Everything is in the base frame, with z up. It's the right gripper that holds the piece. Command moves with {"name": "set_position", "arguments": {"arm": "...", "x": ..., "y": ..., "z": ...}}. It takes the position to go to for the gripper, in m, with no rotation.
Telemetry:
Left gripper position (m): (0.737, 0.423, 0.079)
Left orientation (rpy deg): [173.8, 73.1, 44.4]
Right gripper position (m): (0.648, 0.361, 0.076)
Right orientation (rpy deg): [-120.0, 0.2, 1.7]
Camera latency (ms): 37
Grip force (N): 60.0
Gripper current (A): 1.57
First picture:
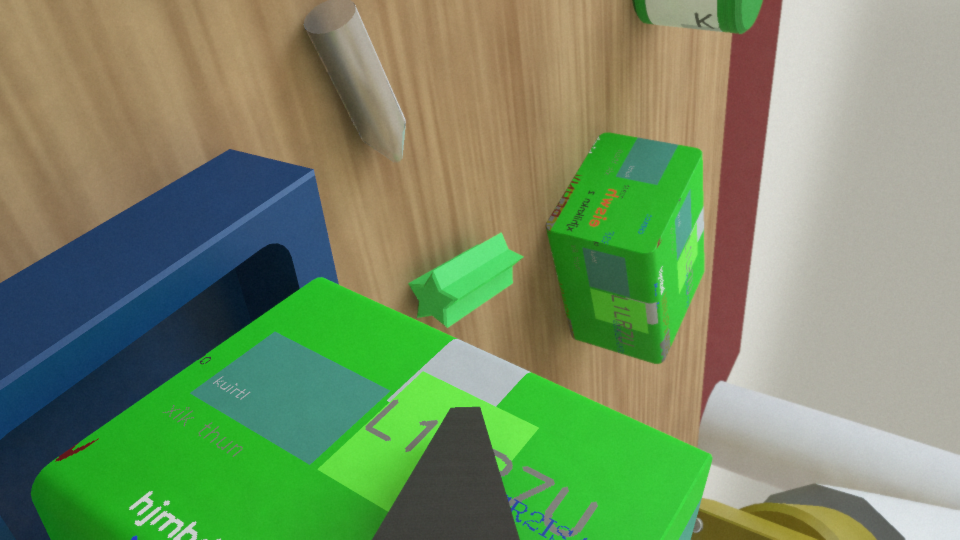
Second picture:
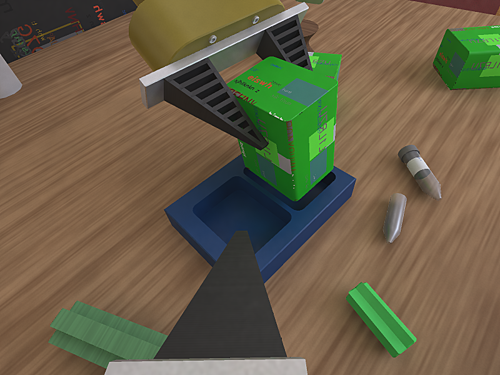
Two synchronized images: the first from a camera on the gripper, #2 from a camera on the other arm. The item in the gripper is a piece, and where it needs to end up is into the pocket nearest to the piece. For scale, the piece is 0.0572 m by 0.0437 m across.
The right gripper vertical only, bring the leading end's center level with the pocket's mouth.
{"name": "set_position", "arguments": {"arm": "right", "x": 0.648, "y": 0.361, "z": 0.068}}
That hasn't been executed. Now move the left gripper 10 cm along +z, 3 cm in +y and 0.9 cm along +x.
{"name": "set_position", "arguments": {"arm": "left", "x": 0.746, "y": 0.453, "z": 0.179}}
